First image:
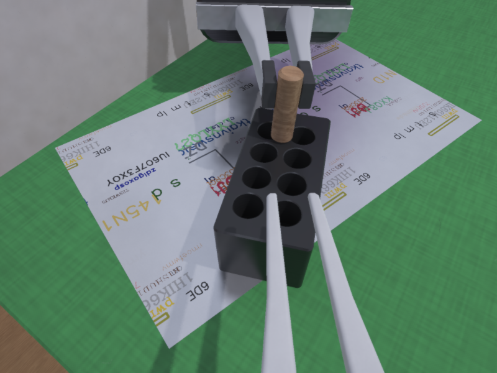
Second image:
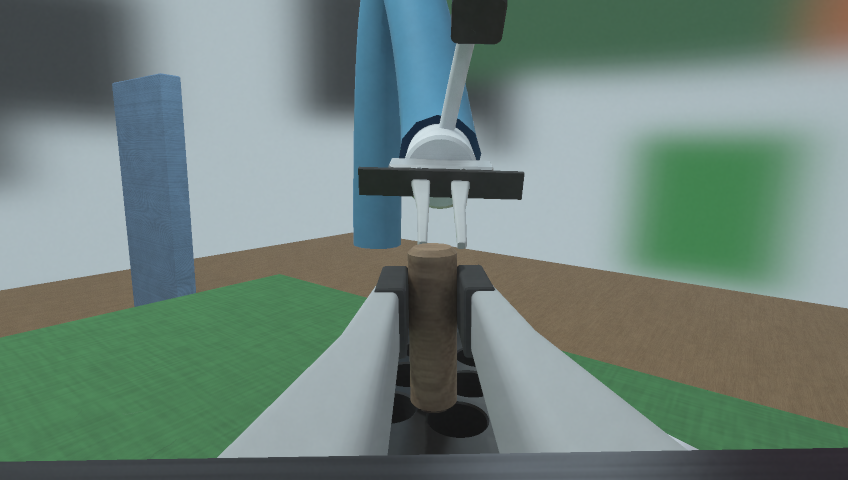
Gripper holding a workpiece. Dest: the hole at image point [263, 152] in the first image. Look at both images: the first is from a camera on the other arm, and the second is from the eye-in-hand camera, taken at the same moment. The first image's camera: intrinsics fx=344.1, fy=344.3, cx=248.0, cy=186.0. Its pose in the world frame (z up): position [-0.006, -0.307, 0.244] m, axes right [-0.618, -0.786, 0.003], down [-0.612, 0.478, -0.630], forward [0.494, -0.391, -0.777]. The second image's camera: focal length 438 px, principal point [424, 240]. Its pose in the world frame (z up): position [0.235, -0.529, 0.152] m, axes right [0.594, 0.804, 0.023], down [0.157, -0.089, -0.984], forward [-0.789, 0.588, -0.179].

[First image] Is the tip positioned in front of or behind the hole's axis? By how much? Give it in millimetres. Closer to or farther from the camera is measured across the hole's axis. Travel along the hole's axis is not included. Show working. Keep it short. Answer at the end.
The first image: tip at [281, 137], hole at [263, 152]
The second image: tip at [433, 403], hole at [469, 382]
Let g be the gap along the axis, d the offset away from the first image's camera, and s the offset to the right in the first image
s ≈ 11.7 mm
In the first image it looks 11.8 mm out along the axis: 0.7 g + 0.71 d - 0.02 s = 11.8
In the second image it looks -7.5 mm out along the axis: 0.88 g - 0.47 d = -7.5
Solving: g = 0.3 mm, d = 16.6 mm
Final answer: Behind, 16.6 mm

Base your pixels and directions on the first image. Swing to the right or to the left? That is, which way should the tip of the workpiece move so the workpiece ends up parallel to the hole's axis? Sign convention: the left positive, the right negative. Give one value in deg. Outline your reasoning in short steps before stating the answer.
Tip at [281, 137]
50 mm back along its center line: [290, 77]
If it were straight, that would be at [287, 77]
The difference has a component of 2.8 px to the right
At about 1.6 px/mm, that's 2.8 / 1.6 = 1.7 mm
Its rear end leans asin(1.7 / 50) = 2° that way, so its tip points to the left
Final answer: -2

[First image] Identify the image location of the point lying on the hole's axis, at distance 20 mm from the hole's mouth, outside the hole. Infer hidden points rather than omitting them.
[265, 131]

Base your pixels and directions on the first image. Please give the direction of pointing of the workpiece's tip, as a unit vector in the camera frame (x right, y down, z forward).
[-0.04, 0.63, 0.77]

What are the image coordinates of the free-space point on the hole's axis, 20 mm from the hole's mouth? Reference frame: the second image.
[471, 332]

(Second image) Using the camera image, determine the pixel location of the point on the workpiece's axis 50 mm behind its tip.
[432, 260]

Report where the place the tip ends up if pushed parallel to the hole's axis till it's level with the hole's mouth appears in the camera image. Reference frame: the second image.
[433, 404]

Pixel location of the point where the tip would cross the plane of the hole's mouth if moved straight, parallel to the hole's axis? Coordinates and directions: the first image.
[281, 137]

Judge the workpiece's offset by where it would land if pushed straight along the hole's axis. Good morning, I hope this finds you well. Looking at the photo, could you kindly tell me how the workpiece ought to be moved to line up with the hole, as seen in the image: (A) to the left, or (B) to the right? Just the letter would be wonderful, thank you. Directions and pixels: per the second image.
B

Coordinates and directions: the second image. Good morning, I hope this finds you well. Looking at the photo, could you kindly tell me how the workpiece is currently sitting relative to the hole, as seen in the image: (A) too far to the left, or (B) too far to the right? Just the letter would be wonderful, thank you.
A

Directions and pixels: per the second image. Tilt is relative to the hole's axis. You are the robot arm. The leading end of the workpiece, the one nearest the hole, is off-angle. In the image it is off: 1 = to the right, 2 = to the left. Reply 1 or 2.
1

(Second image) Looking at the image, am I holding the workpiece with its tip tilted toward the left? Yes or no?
No
